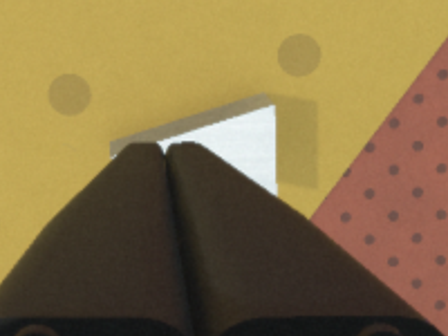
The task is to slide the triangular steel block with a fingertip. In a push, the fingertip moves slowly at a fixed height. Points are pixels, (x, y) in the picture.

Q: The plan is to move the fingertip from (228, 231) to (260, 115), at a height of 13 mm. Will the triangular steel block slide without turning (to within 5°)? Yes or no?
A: No
